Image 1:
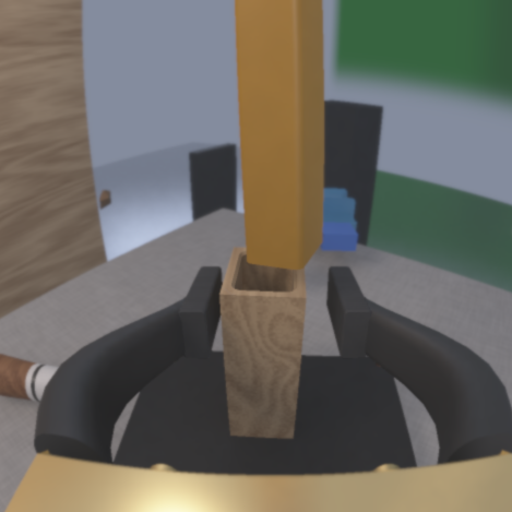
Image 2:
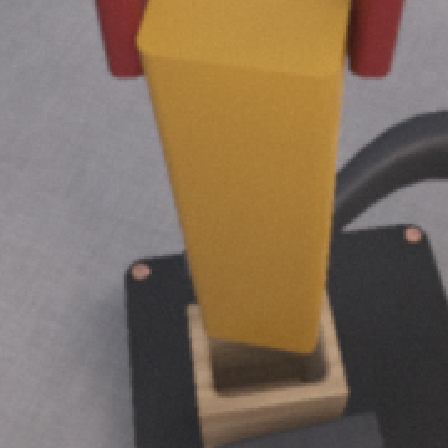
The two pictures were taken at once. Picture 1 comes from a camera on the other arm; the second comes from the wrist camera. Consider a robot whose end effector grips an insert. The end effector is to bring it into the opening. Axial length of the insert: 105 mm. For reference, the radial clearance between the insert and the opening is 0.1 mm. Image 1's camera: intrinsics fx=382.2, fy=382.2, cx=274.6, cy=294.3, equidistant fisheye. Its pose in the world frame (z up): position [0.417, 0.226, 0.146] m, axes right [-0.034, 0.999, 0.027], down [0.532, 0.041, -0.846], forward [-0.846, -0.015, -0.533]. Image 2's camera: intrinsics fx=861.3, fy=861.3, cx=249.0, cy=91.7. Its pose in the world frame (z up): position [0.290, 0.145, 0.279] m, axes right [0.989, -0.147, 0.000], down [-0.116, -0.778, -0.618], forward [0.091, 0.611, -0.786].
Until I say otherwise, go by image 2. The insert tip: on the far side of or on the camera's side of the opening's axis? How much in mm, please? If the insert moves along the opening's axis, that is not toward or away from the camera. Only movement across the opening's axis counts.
Far side, 6.7 mm

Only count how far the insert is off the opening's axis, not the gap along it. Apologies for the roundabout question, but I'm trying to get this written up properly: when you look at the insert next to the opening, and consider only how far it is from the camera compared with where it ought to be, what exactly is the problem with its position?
It's too far from the camera

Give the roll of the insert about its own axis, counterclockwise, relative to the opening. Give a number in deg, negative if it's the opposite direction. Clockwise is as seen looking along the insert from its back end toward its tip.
-19

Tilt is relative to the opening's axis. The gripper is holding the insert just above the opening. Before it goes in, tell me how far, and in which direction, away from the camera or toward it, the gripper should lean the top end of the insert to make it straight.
4 degrees, away from the camera

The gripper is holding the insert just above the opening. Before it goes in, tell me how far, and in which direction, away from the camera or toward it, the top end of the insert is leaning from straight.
4 degrees, toward the camera

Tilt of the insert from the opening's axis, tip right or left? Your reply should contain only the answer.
Right

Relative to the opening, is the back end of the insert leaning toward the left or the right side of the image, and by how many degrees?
Toward the left side, 2 degrees

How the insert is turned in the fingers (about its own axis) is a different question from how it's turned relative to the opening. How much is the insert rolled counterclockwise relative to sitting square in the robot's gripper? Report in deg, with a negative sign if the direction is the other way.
-11
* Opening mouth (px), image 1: (265, 269)
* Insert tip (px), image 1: (286, 250)
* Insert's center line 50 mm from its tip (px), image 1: (283, 91)
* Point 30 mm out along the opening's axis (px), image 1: (267, 182)
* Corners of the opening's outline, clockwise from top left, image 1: (242, 251), (293, 253), (293, 290), (233, 288)
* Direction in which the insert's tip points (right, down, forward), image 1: [0.03, 0.87, 0.49]
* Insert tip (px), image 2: (264, 306)
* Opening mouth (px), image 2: (265, 347)
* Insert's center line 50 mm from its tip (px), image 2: (258, 206)
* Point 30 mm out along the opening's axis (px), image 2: (267, 291)
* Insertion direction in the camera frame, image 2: [0.00, 0.62, 0.79]
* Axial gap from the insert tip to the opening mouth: 7.8 mm
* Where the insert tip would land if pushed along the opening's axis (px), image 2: (264, 320)
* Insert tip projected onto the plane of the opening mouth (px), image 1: (285, 271)

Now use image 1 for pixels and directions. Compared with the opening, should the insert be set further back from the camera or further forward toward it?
Further back

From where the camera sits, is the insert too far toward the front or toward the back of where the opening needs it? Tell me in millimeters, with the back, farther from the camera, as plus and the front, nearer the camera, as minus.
-1.0 mm
